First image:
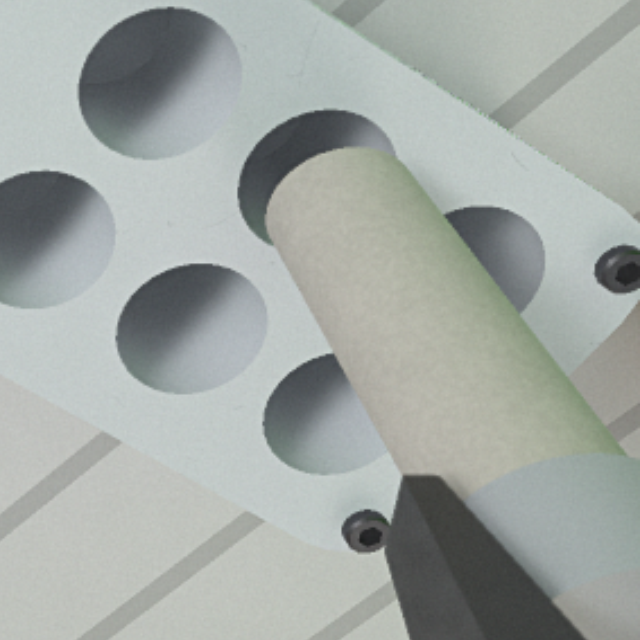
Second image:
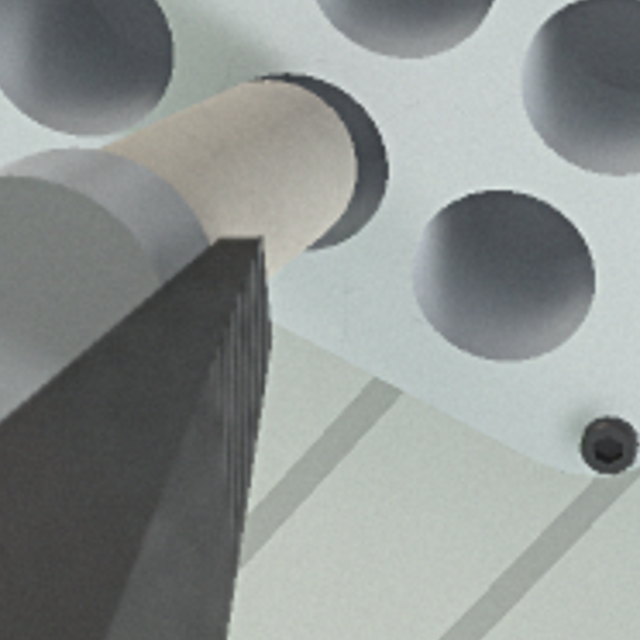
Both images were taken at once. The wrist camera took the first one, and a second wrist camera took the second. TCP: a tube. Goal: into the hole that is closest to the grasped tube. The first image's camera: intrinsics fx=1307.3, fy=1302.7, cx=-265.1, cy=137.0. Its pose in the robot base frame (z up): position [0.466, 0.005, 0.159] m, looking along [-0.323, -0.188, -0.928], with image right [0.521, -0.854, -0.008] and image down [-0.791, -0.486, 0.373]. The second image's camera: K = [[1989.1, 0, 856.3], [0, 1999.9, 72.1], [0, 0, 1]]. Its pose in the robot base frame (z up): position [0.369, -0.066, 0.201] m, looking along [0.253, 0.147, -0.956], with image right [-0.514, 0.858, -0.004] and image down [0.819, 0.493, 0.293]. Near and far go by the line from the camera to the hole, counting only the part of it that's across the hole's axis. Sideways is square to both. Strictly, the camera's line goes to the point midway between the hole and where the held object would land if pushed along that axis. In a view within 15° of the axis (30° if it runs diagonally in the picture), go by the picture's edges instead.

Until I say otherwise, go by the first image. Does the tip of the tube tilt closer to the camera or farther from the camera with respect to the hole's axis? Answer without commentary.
closer

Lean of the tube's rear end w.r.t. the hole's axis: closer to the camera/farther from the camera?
farther

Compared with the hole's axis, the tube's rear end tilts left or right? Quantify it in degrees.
left, 8°

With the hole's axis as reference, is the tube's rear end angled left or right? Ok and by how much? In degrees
left, 8°

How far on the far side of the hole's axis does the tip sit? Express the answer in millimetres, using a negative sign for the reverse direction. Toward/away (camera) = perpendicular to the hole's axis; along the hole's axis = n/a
1.5

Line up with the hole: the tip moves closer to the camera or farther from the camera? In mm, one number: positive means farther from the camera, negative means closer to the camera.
-1.5
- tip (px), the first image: (336, 203)
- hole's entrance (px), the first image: (317, 183)
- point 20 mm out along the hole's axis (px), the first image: (402, 267)
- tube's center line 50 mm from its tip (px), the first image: (581, 576)
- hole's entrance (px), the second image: (294, 163)
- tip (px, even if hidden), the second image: (273, 164)
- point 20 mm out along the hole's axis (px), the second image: (228, 245)
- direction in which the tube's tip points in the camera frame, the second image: [-0.01, -0.13, 0.99]
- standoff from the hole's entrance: 3.0 mm
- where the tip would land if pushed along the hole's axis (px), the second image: (282, 153)
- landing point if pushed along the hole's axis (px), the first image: (325, 191)

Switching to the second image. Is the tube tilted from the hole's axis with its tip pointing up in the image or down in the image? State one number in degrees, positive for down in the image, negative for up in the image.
10

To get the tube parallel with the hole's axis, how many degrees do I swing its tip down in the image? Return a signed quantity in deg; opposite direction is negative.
-10
